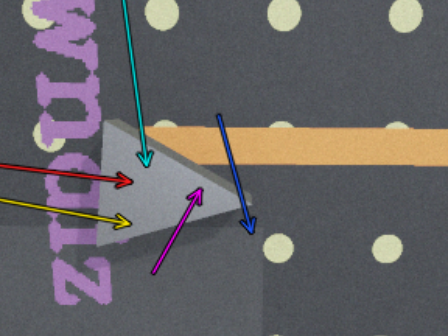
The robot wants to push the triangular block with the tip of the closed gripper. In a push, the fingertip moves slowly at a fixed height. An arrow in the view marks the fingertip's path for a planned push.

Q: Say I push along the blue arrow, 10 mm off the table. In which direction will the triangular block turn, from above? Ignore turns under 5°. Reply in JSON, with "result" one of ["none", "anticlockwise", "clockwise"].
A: {"result": "clockwise"}
